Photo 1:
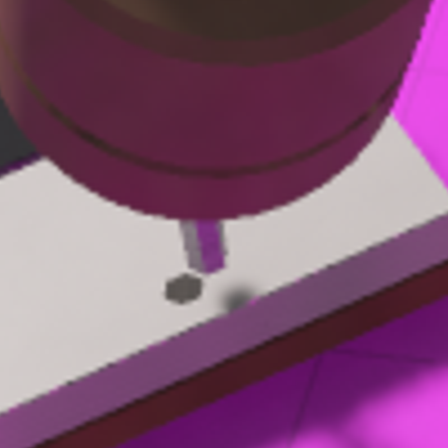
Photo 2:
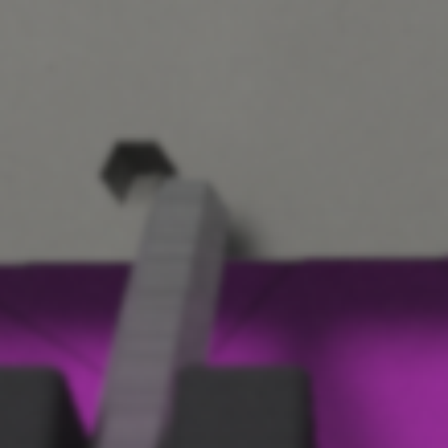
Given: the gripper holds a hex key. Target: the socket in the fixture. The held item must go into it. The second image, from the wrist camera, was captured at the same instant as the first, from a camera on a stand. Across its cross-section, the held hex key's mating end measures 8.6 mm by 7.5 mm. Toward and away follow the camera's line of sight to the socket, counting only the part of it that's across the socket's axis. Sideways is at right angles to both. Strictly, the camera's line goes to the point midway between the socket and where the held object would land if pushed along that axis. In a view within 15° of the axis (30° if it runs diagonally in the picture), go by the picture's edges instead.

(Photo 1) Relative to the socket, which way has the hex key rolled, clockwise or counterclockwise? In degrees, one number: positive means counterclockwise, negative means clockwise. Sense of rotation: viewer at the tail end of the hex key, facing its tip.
-1
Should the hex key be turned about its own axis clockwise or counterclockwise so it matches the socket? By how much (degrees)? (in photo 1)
counterclockwise, 1 degree
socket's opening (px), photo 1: (183, 289)
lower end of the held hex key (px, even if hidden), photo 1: (208, 260)
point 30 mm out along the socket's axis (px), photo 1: (156, 184)
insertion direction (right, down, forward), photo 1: [0.18, 0.73, 0.66]
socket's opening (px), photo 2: (139, 175)
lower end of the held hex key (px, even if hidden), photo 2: (189, 208)
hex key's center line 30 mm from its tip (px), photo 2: (156, 369)
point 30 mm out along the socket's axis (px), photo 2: (93, 295)
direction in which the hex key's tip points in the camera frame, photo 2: [-0.01, -0.58, 0.82]
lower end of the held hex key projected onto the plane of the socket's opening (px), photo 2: (195, 187)
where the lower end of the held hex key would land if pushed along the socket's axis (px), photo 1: (213, 281)
